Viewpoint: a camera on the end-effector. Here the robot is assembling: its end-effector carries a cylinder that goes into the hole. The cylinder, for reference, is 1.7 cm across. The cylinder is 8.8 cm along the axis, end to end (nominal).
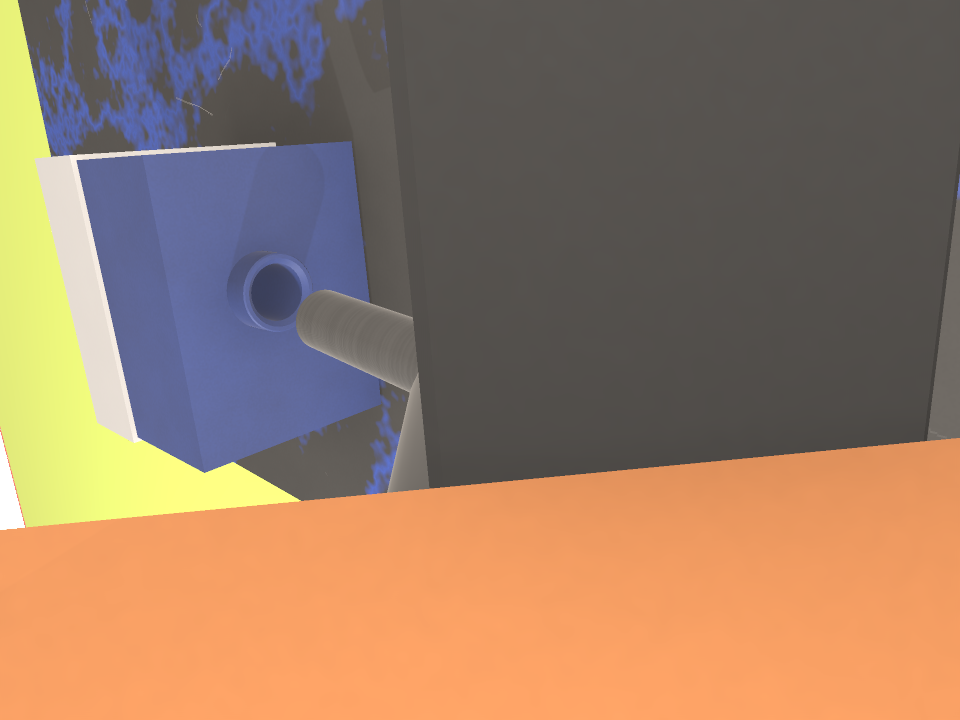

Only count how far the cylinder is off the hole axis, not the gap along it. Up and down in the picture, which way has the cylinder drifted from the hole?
Down
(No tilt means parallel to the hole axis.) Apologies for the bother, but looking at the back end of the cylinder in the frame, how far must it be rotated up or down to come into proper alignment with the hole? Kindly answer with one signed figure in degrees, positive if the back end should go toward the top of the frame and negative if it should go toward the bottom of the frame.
+5°
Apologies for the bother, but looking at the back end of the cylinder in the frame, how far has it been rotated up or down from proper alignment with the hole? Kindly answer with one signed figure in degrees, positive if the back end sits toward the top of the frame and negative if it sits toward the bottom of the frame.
-5°
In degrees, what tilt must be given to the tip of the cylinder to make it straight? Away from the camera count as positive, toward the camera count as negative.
-4°
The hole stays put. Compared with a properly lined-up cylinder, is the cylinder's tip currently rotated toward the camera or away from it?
The tip is rotated 4° away from the camera.
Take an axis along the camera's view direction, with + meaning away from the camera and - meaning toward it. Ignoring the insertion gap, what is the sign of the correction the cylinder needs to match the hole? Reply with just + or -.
-
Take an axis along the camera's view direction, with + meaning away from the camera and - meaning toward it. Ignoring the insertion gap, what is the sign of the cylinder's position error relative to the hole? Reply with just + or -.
+
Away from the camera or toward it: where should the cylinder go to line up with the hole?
Toward it
